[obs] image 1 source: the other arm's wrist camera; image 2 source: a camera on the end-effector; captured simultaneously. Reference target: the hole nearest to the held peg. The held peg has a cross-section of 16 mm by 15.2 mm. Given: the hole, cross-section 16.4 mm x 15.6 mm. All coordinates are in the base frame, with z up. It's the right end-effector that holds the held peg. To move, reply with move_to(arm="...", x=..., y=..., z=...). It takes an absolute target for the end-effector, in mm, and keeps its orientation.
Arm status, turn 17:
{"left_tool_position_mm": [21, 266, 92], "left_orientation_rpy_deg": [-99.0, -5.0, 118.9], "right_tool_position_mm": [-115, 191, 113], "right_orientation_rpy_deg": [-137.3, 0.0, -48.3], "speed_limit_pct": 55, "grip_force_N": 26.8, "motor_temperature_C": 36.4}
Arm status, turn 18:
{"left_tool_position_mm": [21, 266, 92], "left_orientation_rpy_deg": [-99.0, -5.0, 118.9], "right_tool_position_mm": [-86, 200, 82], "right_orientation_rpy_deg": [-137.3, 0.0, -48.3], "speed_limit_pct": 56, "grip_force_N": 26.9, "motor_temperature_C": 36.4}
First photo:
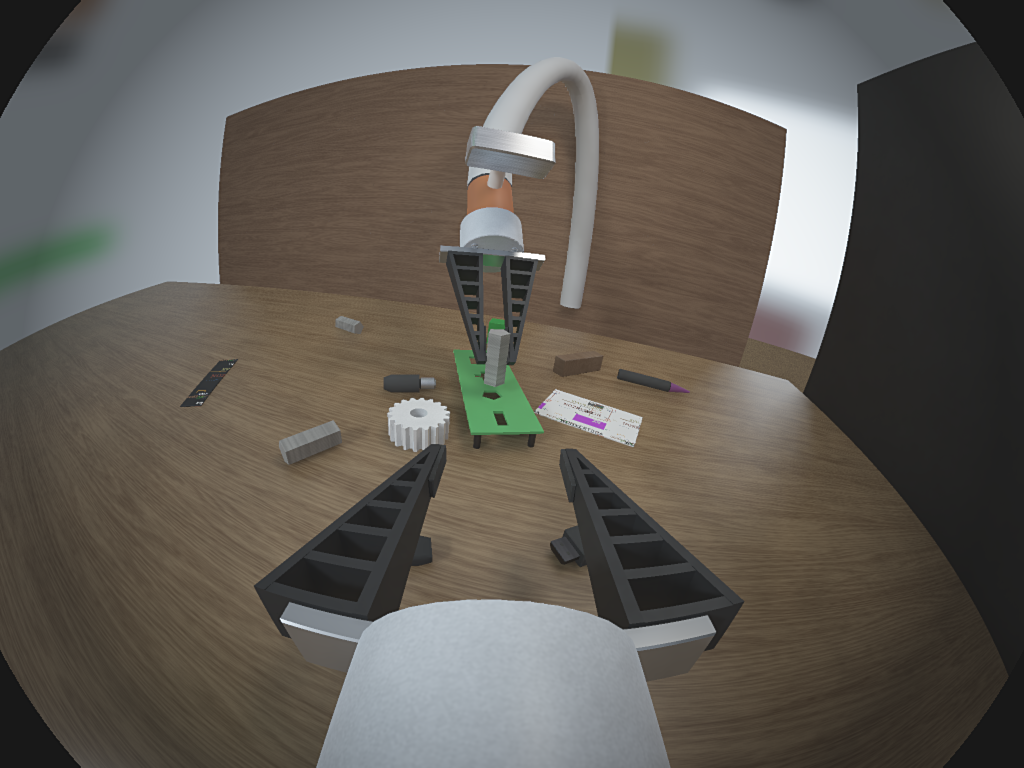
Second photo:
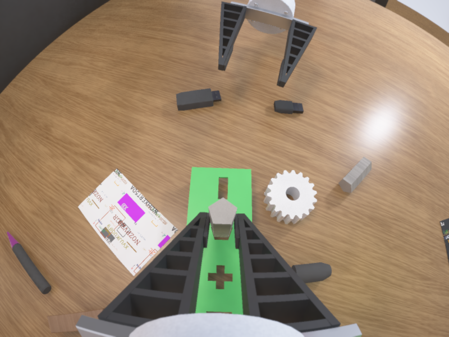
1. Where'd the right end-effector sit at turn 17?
[-115, 191, 113]
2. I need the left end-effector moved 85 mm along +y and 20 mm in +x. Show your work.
Now at [21, 266, 92]
Move by [20, 85, 0]
x: 21 + 20 = 41
y: 266 + 85 = 351
z: 92 + 0 = 92
Answer: move_to(arm="left", x=41, y=351, z=92)
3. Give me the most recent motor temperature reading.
36.4 C
